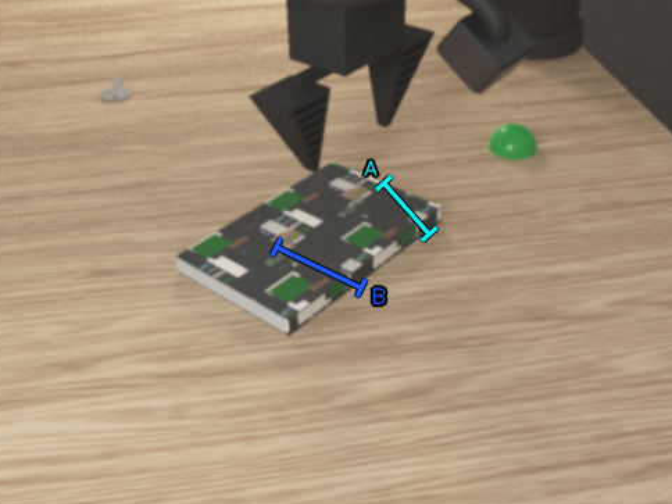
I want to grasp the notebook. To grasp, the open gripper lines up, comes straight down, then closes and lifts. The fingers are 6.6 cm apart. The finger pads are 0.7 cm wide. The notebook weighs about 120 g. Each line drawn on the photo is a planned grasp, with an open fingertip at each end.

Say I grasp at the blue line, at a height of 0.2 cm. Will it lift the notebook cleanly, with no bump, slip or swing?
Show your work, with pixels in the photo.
Open fingertips: [276, 247] and [361, 288]
Way in: a finger hits the notebook at [271, 236].
Answer: No.
